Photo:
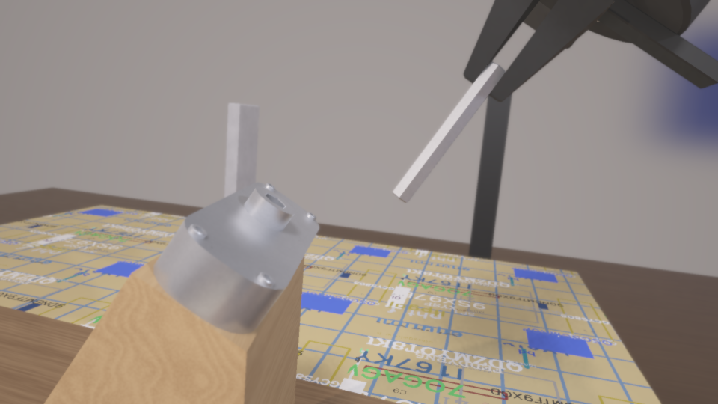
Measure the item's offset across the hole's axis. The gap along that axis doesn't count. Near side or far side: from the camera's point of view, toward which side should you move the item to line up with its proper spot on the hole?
Near side

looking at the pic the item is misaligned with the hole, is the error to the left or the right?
to the right

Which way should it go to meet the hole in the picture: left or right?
Left

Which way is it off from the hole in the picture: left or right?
Right
